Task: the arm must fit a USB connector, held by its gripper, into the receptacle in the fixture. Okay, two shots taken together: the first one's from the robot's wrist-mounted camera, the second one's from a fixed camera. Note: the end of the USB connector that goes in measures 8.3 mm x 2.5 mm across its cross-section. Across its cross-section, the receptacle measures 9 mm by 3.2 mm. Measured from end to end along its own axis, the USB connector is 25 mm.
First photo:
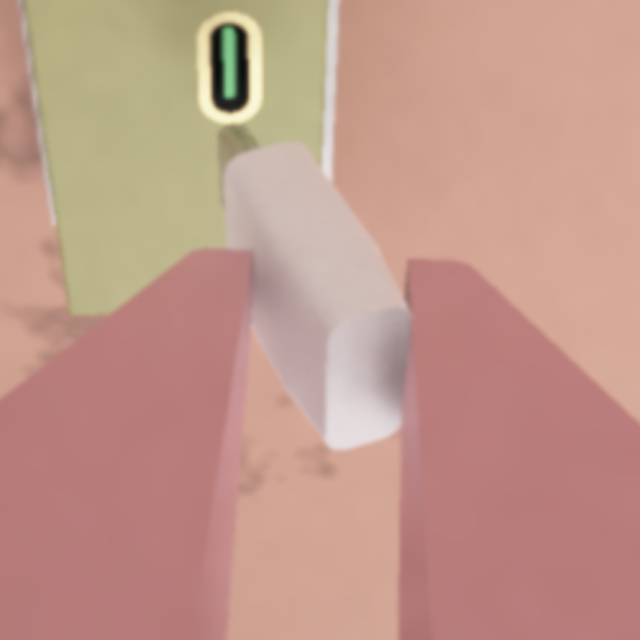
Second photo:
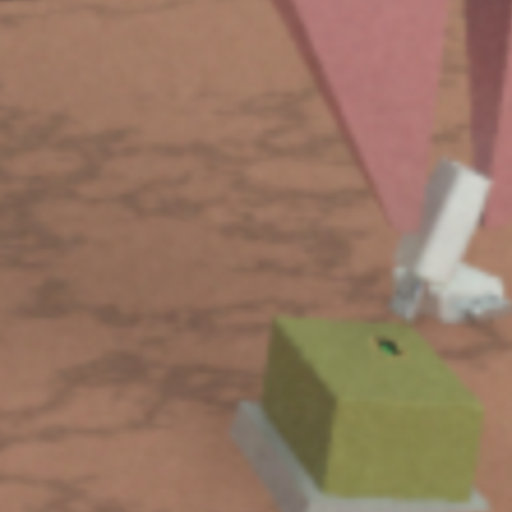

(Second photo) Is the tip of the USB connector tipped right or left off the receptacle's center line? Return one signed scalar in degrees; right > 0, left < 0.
-16
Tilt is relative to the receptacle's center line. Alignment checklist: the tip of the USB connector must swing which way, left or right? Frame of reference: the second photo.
right
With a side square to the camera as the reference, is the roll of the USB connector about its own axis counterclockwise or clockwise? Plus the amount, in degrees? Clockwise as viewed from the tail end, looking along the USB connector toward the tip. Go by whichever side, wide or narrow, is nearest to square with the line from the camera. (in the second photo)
Can't tell exactly from this view: somewhere between 1 degree clockwise and 40 degrees counterclockwise. A closer look or another angle would help.
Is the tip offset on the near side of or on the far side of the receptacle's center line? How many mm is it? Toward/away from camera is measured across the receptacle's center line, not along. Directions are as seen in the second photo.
near side, 4 mm
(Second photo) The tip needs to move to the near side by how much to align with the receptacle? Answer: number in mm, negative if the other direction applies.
-4
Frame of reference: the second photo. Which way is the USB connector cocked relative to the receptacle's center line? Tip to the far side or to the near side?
near side
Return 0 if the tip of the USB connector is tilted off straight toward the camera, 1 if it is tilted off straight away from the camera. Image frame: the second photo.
0
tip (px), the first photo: (232, 164)
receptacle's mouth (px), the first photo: (229, 69)
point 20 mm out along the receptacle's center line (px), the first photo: (241, 244)
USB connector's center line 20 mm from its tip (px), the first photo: (336, 330)
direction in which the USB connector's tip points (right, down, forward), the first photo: [-0.35, -0.56, 0.75]
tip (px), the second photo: (400, 315)
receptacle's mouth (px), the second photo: (388, 347)
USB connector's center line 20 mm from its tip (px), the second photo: (453, 197)
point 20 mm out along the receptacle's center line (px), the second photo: (406, 224)
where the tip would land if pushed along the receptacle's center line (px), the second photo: (395, 355)
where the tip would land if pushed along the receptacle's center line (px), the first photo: (229, 112)
